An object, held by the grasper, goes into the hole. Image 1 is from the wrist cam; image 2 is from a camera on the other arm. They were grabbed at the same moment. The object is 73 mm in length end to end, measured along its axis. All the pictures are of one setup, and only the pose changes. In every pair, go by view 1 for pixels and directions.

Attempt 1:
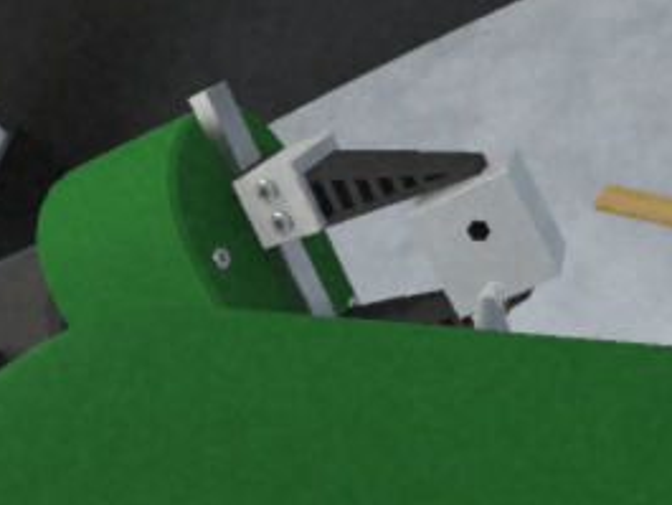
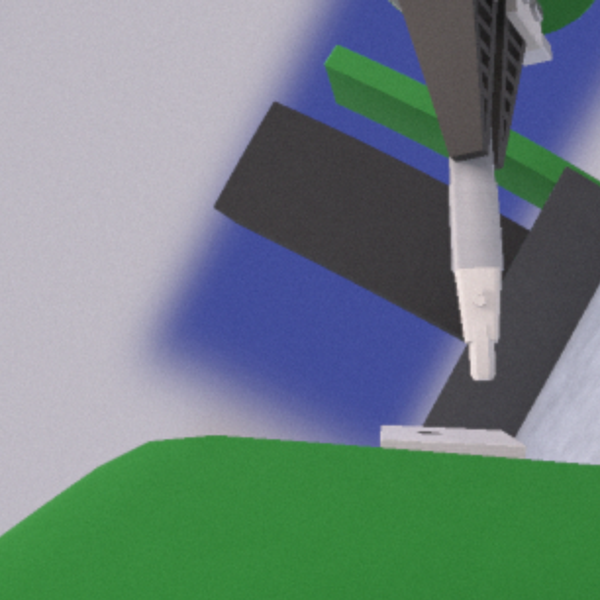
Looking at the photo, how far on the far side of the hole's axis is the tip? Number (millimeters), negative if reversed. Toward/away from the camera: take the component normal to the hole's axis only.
+7

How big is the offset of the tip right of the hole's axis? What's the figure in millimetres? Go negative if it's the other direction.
+7

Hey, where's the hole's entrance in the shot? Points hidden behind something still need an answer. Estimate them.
x=478, y=230

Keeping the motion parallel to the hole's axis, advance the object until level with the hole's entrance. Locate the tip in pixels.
x=501, y=270

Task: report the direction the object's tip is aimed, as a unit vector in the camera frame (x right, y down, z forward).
[0.09, -0.32, 0.94]

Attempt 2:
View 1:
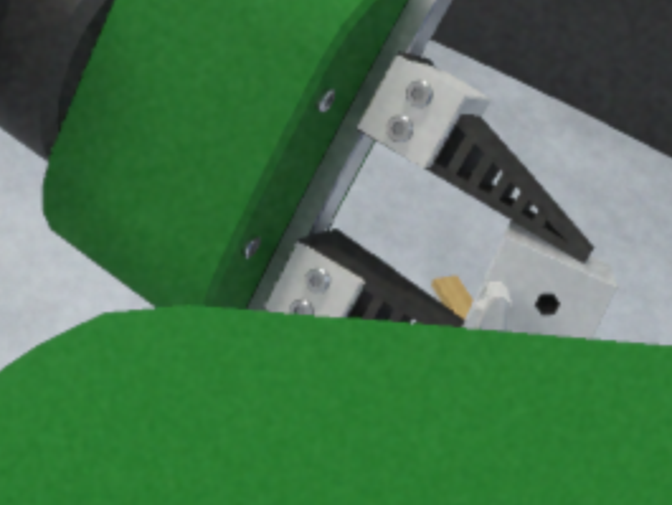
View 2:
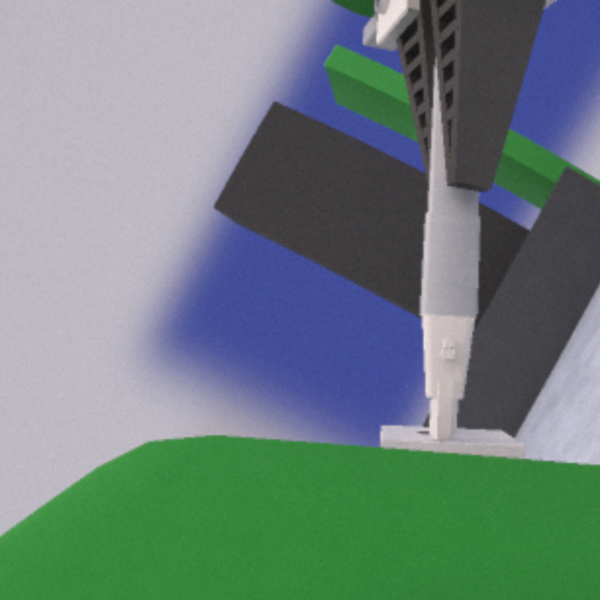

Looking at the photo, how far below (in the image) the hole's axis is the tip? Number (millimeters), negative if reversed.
-3

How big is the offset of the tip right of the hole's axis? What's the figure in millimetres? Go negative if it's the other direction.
-10

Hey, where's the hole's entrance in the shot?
x=547, y=304

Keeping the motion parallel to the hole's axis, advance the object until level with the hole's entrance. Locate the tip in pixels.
x=496, y=290

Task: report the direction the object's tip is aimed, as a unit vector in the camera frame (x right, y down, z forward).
[0.09, -0.32, 0.94]
